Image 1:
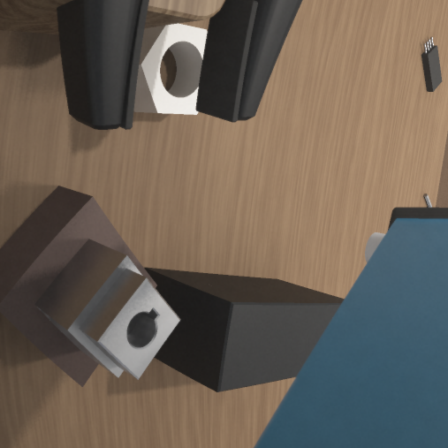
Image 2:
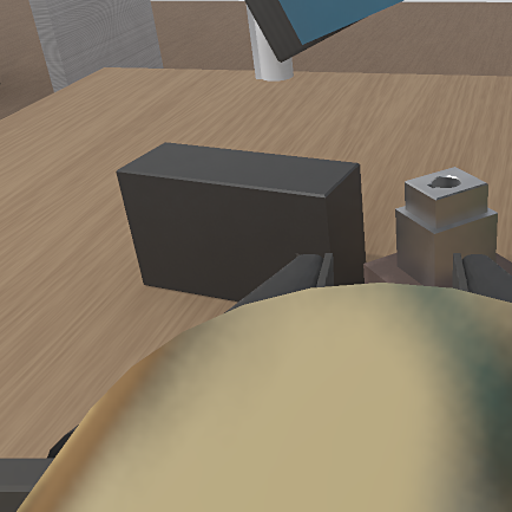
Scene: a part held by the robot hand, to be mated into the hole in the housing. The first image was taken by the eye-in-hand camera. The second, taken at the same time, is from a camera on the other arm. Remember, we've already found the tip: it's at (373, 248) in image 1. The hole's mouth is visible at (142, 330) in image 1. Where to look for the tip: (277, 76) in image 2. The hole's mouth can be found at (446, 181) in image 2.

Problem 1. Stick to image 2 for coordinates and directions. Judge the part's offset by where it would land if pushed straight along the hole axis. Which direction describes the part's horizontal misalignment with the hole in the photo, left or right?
Left
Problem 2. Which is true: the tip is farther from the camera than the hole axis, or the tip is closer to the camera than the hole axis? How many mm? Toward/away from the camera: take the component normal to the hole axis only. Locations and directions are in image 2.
Closer, 13.1 mm
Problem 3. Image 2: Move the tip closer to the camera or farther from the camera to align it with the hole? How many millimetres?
Farther, 13.1 mm
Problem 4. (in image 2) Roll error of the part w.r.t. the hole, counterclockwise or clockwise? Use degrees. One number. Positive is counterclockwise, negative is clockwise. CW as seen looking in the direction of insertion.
-21.8
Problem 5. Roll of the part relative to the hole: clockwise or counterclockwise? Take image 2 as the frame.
Clockwise
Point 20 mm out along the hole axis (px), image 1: (203, 363)
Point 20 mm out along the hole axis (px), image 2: (446, 108)
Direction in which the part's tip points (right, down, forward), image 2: [0.03, 0.86, 0.52]
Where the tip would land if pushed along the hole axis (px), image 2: (292, 210)
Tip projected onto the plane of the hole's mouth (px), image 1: (261, 222)
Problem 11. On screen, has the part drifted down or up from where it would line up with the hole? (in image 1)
Up
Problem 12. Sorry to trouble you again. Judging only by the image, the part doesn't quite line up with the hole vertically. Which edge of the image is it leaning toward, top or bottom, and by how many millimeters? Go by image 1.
Top, 32.7 mm
